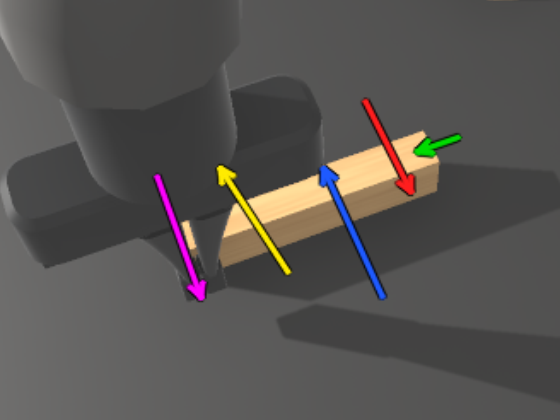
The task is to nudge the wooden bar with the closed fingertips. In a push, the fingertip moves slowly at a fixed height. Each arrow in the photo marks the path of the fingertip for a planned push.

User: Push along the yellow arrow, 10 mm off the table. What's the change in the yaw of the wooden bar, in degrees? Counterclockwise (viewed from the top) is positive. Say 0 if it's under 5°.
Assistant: -41
